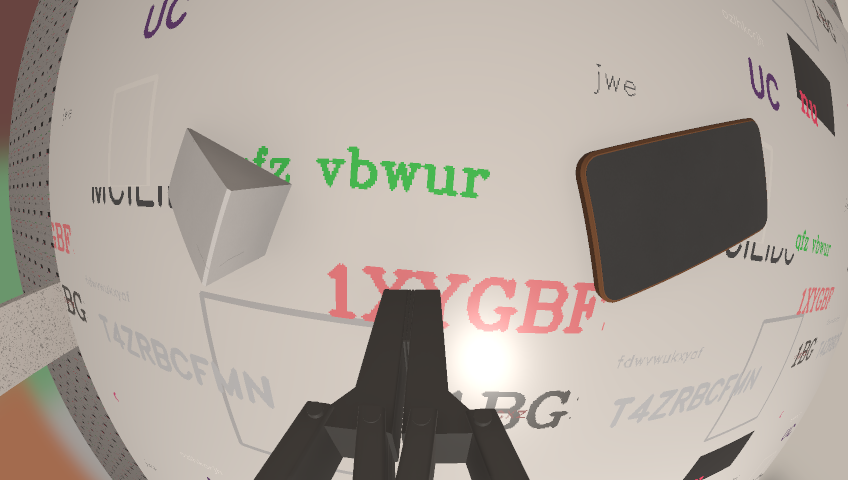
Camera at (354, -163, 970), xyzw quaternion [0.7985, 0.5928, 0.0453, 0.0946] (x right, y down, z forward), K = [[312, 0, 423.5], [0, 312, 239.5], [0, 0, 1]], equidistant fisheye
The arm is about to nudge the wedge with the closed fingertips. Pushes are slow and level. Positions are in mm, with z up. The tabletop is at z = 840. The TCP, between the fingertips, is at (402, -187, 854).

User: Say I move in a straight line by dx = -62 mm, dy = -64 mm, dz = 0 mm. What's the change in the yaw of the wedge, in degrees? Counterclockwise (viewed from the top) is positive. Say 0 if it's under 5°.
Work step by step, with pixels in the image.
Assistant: The push goes from (412, 310) to (233, 212).
In the image, it goes mostly left.
The center of mass is at (217, 200).
The push's line passes through the center of mass.
Pushing left, through the center of mass, slides it with almost no turn.
Answer: 0

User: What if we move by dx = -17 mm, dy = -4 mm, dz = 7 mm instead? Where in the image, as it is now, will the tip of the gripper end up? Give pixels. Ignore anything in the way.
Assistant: (387, 279)

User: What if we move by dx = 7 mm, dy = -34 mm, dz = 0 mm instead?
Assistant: (344, 342)

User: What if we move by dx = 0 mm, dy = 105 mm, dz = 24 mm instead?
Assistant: (674, 251)

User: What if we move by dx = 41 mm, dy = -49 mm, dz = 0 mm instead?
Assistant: (343, 402)

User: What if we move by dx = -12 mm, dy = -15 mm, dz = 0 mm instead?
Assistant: (368, 292)

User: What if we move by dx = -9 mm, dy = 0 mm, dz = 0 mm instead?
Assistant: (405, 289)
